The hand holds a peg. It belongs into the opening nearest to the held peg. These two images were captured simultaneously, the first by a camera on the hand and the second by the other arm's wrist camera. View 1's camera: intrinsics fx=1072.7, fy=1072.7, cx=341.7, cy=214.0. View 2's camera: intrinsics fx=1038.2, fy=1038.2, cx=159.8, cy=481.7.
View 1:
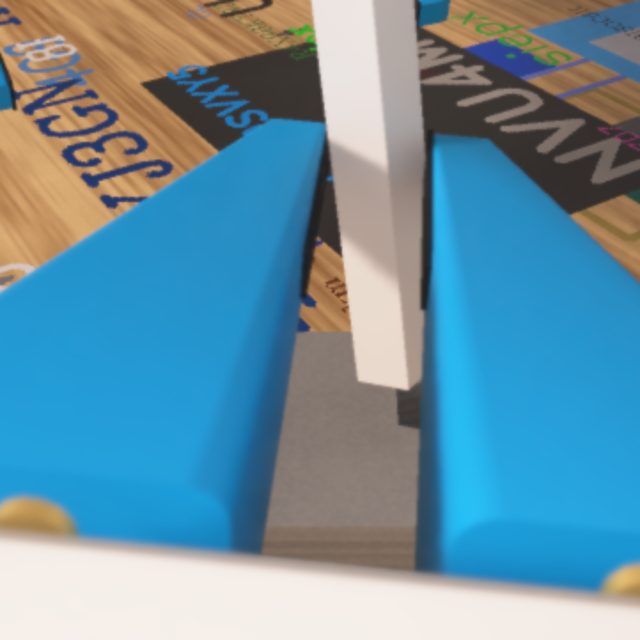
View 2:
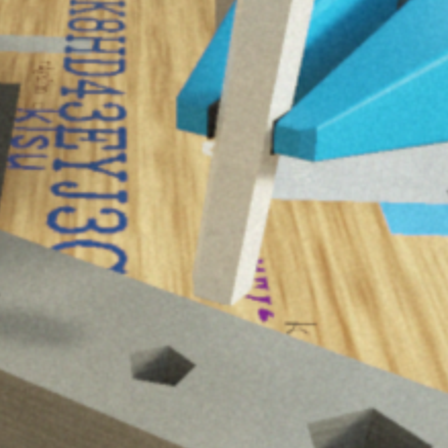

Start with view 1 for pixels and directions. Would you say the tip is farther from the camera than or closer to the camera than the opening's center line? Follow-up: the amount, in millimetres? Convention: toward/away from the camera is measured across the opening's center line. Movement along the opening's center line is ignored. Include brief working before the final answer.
View 1: tip at (395, 366), opening at (435, 405)
View 2: tip at (218, 289), opening at (160, 365)
Let g be the gap along the axis, d the offset away from view 1's camera, and s the offset to the right in view 1
s ≈ -6.0 mm
In view 1 it looks 5.1 mm out along the axis: 0.76 g + 0.65 d + 0.02 s = 5.1
In view 2 it looks 15.4 mm out along the axis: 0.81 g - 0.49 d + 0.32 s = 15.4
Solving: g = 15.4 mm, d = -9.9 mm
So: Closer, 9.9 mm
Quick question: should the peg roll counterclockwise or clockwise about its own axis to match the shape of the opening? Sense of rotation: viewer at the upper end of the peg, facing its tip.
Counterclockwise
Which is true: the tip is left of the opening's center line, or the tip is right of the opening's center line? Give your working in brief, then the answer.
Tip at (395, 366), opening at (435, 405)
Gap along the axis ≈ 15.5 mm
Pushed straight in, it lands at (394, 448)
Its miss has a component of 39.4 px left
Scale that way ≈ 6.56 px/mm
Offset = 39.4 / 6.56 = 6.0 mm
So: Left
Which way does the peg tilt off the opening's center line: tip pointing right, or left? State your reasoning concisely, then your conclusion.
Tip at (395, 366)
50 mm back along its center line: (362, 33)
If it were straight, that would be at (401, 33)
The difference has a component of 39.1 px left
At about 8.45 px/mm, that's 39.1 / 8.45 = 4.6 mm
Its upper end leans asin(4.6 / 50) = 5° that way, so its tip points right
So: Right
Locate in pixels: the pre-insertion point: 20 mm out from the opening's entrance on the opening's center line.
(439, 301)
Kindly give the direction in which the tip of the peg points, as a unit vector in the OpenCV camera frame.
[0.10, 0.86, 0.50]
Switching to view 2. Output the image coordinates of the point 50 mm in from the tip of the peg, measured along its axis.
(266, 32)
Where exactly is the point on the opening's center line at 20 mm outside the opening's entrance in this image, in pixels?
(165, 279)
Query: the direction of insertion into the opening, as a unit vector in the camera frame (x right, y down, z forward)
[-0.05, 0.74, 0.68]
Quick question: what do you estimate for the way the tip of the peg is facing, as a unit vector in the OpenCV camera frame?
[-0.12, 0.69, 0.72]
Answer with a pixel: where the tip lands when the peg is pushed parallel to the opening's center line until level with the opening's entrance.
(212, 354)
